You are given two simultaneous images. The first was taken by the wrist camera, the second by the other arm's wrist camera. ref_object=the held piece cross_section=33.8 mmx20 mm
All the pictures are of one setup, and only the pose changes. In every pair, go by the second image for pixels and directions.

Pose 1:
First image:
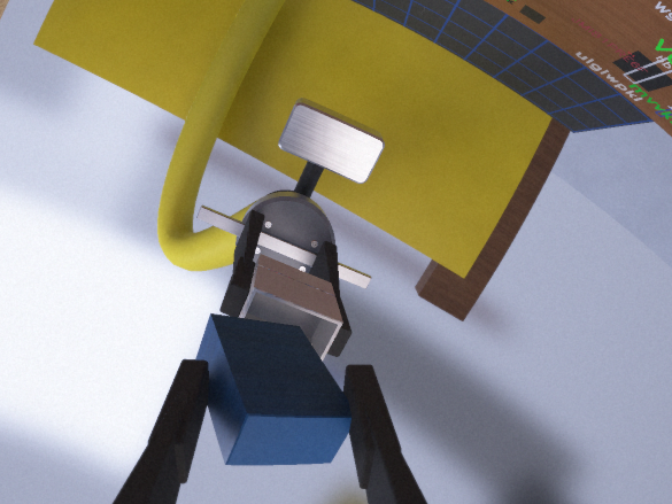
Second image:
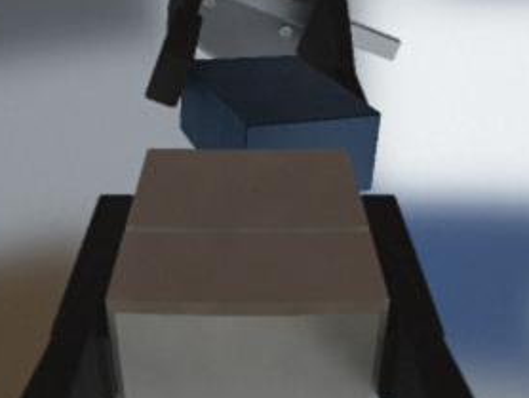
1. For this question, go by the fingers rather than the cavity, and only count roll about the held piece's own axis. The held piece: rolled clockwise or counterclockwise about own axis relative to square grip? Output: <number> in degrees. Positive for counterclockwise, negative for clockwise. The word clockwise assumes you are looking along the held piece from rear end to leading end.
-19
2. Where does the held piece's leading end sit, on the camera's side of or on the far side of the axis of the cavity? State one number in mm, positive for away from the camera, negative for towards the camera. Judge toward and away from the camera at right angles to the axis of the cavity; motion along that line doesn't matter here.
2
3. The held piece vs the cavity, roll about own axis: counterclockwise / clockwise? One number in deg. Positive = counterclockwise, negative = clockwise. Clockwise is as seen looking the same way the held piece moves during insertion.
4

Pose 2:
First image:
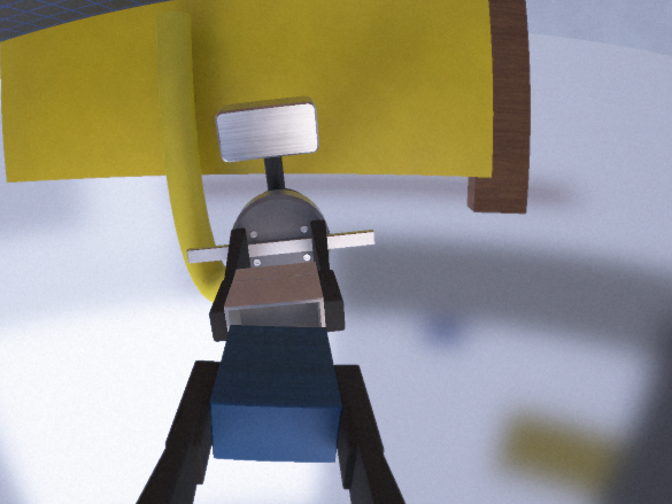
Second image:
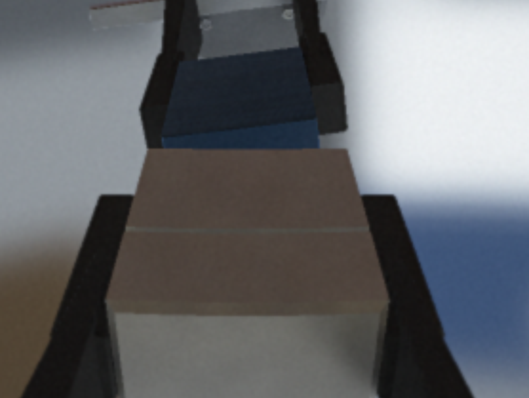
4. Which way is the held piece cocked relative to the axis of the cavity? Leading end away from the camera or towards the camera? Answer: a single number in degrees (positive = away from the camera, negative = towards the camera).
0
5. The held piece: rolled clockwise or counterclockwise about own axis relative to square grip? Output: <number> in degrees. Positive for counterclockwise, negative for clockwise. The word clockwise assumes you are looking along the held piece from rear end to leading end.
0
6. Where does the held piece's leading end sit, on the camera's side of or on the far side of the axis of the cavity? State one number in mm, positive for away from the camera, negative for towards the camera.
0
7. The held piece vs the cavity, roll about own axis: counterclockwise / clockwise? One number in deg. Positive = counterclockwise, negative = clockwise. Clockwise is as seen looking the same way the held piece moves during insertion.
-8
